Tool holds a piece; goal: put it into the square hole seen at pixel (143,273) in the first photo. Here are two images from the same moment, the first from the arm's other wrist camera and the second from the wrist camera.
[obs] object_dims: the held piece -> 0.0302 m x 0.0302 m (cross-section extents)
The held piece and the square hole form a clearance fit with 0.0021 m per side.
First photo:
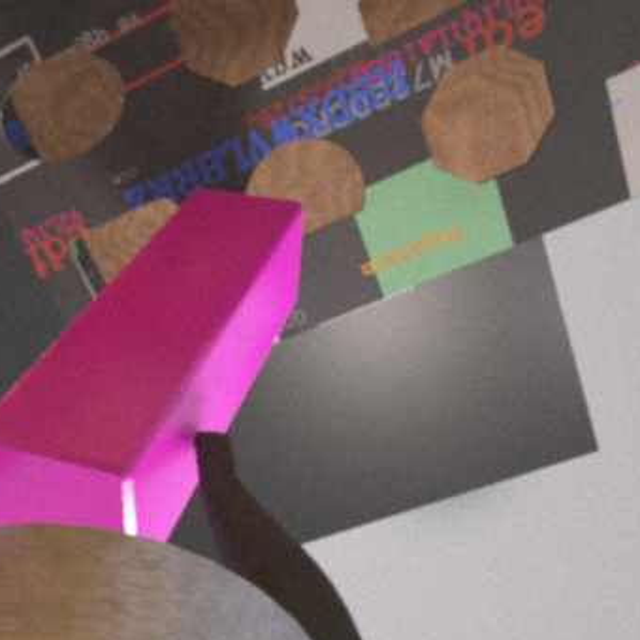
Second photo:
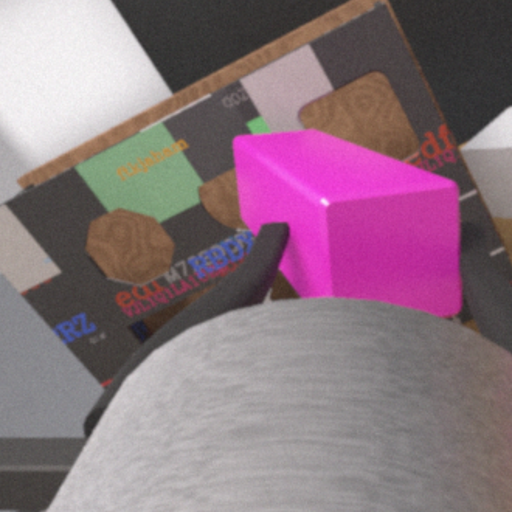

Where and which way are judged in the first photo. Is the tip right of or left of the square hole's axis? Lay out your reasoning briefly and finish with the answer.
Tip at (246, 247), square hole at (143, 273)
Gap along the axis ≈ 11.1 mm
Pushed straight in, it lands at (244, 236)
Its miss has a component of 98.2 px right
Scale that way ≈ 3.5 px/mm
Offset = 98.2 / 3.5 = 28.1 mm
So: Right

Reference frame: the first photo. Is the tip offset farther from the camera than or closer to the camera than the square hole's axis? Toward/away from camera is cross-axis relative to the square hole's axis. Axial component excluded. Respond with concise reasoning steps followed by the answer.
The first photo: tip at (246, 247), square hole at (143, 273)
The second photo: tip at (280, 175), square hole at (360, 132)
Let g be the gap along the axis, d the offset away from the first photo's camera, and s the offset to the right in the first photo
s ≈ 28.1 mm
In the first photo it looks -13.7 mm out along the axis: 0.31 g + 0.93 d - 0.18 s = -13.7
In the second photo it looks 14.4 mm out along the axis: 0.28 g - 0.96 d - 0.04 s = 14.4
Solving: g = 11.0 mm, d = -13.0 mm
So: Closer

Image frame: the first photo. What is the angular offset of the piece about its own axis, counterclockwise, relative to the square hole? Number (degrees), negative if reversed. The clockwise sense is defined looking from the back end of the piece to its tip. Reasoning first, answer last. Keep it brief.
Across its tip, its midline runs from (197, 240) to (296, 254)
Matched to the square hole, that would run from (202, 261) to (293, 231)
So it's rolled about 26° clockwise
So: -26

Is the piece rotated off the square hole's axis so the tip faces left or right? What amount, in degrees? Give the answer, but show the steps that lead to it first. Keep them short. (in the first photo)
Tip at (246, 247)
50 mm back along its center line: (180, 339)
If it were straight, that would be at (253, 312)
The difference has a component of 69.4 px left
At about 4.53 px/mm, that's 69.4 / 4.53 = 15.3 mm
Its back end leans asin(15.3 / 50) = 18° that way, so its tip points right
So: 18 degrees right

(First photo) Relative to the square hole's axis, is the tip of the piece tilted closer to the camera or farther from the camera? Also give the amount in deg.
11 degrees closer

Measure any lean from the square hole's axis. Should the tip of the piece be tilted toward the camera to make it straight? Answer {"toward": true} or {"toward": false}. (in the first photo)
{"toward": false}
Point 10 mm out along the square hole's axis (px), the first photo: (140, 284)
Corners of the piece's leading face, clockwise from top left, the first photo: (197, 191), (300, 203), (292, 300), (197, 285)
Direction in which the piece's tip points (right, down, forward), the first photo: [0.39, -0.59, 0.71]
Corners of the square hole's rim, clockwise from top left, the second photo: (295, 112), (381, 67), (423, 151), (341, 192)
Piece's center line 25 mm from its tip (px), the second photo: (296, 187)
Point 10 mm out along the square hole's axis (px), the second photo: (361, 140)
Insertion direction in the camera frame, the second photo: [-0.08, -0.41, 0.91]
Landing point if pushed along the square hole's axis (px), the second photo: (283, 164)
